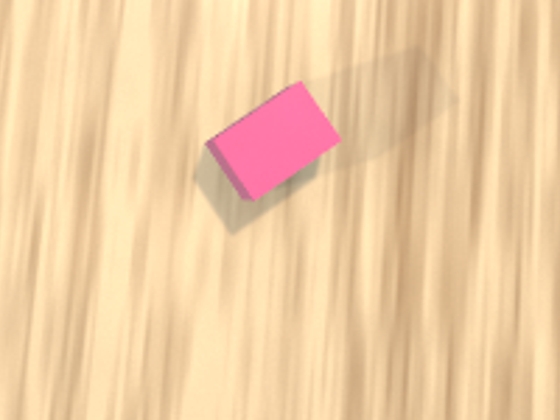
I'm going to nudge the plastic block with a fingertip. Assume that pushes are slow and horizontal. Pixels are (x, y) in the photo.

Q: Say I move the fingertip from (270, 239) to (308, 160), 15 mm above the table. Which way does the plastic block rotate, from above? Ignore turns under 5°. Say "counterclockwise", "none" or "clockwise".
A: counterclockwise

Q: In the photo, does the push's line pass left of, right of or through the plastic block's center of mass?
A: Right of it

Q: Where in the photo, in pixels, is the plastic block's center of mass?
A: (270, 141)
